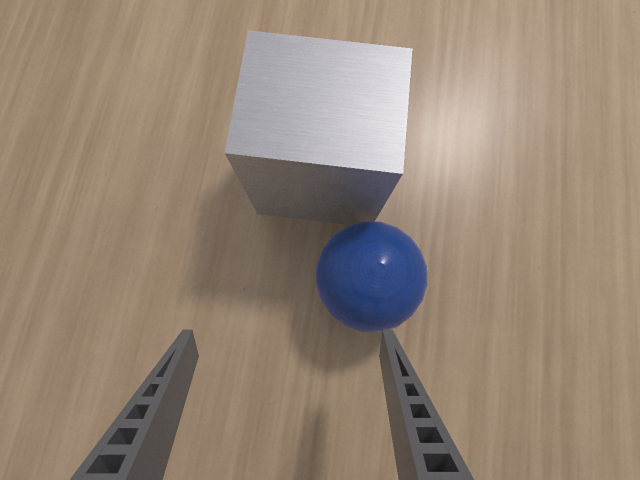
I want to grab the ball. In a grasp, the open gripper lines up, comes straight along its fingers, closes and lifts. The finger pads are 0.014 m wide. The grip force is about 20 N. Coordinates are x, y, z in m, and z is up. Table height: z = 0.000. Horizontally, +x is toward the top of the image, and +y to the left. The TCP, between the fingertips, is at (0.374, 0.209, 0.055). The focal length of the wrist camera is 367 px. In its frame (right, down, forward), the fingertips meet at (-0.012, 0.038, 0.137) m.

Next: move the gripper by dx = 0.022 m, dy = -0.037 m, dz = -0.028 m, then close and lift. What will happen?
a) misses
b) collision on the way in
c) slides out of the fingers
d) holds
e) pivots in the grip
d

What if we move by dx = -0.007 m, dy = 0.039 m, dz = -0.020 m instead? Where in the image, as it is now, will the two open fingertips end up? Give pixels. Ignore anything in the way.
(115, 357) and (280, 357)

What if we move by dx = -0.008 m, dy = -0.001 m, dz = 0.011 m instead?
(187, 369) and (390, 369)
